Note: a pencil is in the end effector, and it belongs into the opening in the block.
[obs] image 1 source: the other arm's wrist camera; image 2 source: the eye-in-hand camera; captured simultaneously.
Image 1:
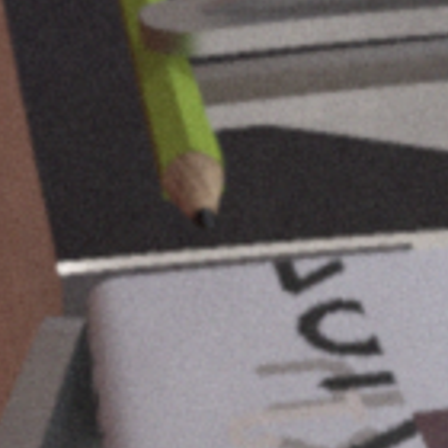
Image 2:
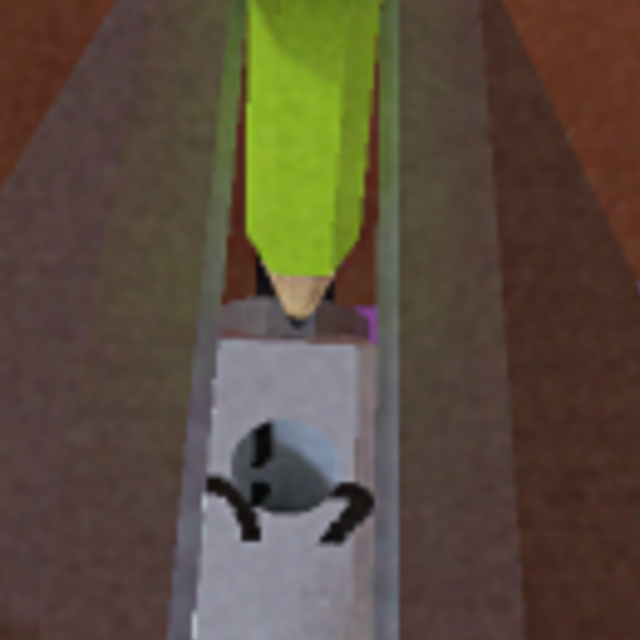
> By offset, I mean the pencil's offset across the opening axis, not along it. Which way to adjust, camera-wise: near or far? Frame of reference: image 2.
Near.
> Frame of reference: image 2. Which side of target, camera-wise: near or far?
Far.
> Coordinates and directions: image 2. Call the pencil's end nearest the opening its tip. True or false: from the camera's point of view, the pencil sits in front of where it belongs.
False
